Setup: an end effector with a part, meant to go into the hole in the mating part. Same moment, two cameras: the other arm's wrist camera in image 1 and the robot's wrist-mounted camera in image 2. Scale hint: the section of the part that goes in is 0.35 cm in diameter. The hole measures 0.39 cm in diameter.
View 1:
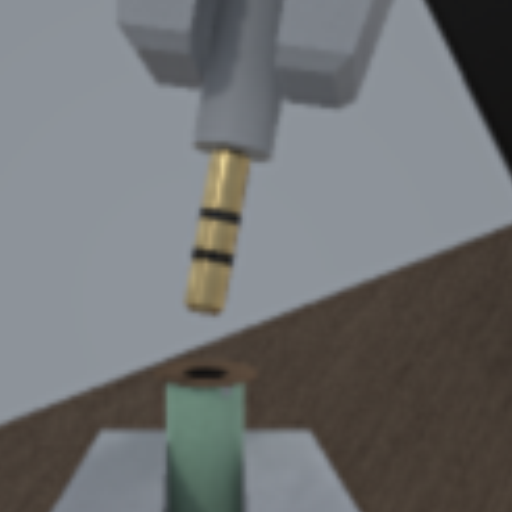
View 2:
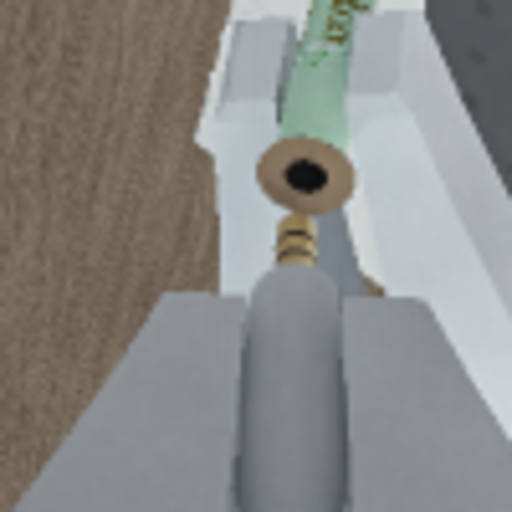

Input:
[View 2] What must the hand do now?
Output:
Tilt the part's back end 4 deg to the left and 19 deg further from the camera, pivoting on its tip. Shift the part 1.1 mm nearer to the camera. Then guide it straight in.
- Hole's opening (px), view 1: (205, 373)
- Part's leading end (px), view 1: (202, 312)
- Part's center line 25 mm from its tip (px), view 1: (254, 27)
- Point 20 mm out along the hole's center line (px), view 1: (205, 140)
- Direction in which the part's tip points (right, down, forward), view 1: [-0.18, 0.98, -0.08]
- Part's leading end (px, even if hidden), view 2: (296, 228)
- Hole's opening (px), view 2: (306, 176)
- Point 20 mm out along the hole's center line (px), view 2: (270, 340)
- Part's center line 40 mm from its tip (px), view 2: (290, 498)
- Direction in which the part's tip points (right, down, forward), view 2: [0.01, -0.35, 0.94]
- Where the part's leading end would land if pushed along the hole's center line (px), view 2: (305, 186)
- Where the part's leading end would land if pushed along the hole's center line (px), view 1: (202, 377)
